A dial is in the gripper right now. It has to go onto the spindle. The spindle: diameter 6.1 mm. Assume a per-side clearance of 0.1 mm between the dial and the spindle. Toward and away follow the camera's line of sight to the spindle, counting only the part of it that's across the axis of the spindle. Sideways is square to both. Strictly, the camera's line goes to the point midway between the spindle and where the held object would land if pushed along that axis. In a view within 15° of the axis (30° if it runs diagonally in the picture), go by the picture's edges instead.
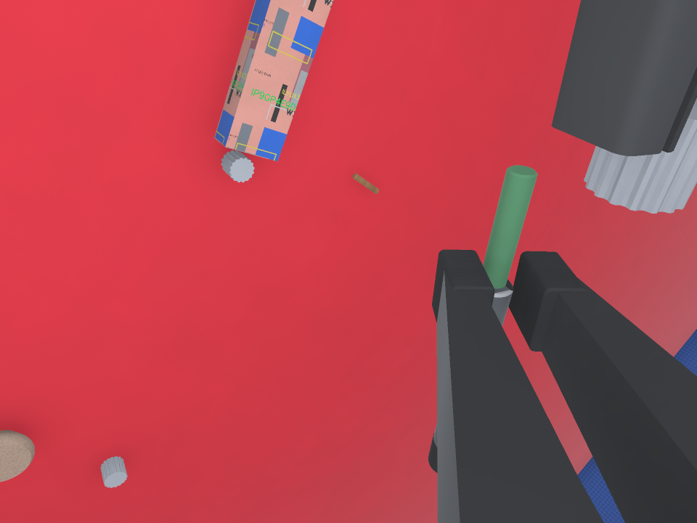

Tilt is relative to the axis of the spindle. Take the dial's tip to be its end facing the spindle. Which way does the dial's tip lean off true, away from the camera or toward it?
Away
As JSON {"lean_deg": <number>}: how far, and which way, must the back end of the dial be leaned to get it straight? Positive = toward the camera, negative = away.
{"lean_deg": -2}
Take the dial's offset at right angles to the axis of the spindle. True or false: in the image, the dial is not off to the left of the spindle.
True
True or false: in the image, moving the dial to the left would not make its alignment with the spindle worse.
True
